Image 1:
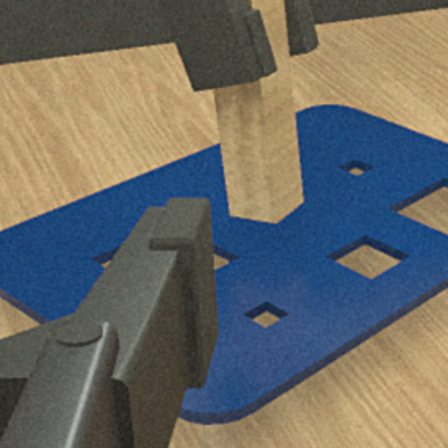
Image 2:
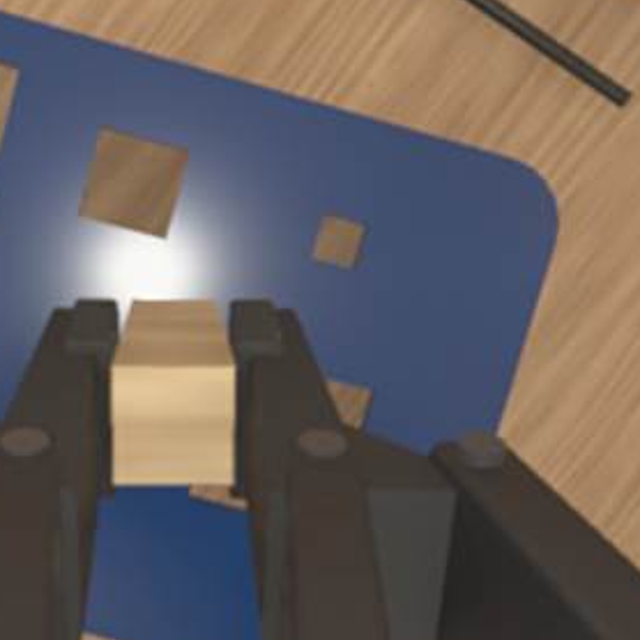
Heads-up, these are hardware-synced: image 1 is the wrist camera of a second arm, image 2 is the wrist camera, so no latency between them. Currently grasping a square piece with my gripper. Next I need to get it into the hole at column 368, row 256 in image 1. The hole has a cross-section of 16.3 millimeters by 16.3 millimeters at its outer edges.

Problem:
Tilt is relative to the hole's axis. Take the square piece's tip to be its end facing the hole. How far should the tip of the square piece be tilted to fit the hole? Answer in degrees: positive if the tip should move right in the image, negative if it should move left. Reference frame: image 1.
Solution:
-5°
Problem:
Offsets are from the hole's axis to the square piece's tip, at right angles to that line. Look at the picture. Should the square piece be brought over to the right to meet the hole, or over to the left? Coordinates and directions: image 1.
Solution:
right
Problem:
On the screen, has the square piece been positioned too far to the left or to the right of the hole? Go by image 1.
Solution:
It has been positioned too far to the left.
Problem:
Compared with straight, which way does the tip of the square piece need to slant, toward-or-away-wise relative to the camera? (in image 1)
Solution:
Away from the camera
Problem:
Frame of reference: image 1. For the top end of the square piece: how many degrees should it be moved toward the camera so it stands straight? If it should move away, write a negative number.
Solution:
+4°
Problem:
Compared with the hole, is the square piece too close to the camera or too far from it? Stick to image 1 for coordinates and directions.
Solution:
Too far
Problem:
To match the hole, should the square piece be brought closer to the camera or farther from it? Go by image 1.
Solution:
Closer
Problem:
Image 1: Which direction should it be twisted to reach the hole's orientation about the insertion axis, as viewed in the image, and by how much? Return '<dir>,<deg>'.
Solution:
clockwise,15
